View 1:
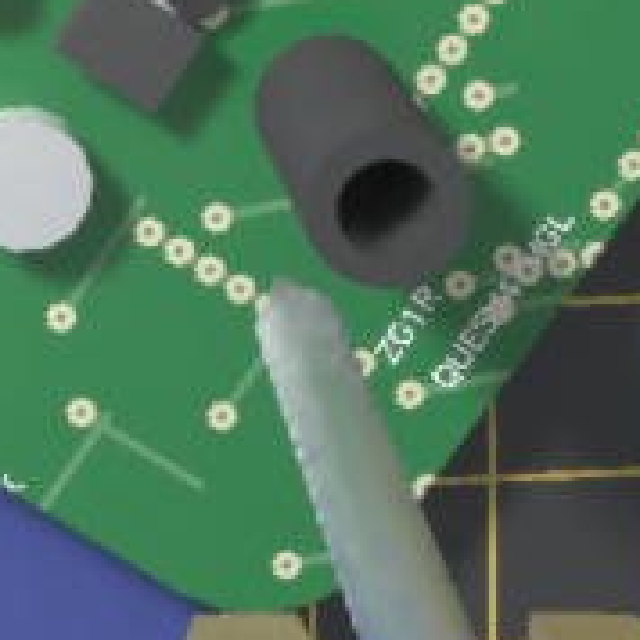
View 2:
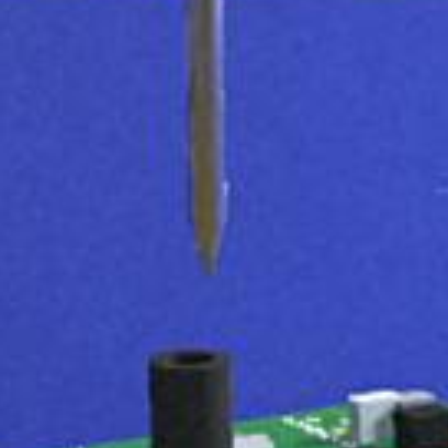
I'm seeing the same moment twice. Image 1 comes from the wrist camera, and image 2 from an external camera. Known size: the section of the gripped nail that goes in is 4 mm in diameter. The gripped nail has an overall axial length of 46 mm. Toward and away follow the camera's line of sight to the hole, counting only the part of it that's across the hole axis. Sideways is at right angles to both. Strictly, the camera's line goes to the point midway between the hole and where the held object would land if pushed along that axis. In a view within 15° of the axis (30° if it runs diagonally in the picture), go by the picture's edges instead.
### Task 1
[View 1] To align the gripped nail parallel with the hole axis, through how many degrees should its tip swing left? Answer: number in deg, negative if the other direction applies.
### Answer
1

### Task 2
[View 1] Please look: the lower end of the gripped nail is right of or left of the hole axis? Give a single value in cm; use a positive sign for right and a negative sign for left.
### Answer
-0.65

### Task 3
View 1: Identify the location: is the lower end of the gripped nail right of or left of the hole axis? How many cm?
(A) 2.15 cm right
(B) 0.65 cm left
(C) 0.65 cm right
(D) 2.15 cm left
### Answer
B
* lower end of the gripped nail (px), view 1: x=281, y=280
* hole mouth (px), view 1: x=387, y=208
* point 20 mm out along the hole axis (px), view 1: x=481, y=369
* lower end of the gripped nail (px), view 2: x=207, y=277
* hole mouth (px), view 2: x=189, y=358
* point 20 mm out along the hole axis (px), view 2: x=182, y=172
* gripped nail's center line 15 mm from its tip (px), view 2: x=205, y=138
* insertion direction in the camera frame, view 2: [0.04, 1.00, 0.07]
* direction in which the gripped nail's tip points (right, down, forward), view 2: [0.02, 1.00, 0.05]
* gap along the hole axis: 0.72 cm
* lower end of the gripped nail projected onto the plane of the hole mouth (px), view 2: x=210, y=343
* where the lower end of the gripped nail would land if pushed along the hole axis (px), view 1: x=257, y=227

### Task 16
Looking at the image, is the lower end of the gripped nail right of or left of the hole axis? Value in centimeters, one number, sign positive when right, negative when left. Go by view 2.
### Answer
0.23

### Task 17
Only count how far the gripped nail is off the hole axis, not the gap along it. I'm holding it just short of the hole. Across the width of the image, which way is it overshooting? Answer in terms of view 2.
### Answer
To the right.
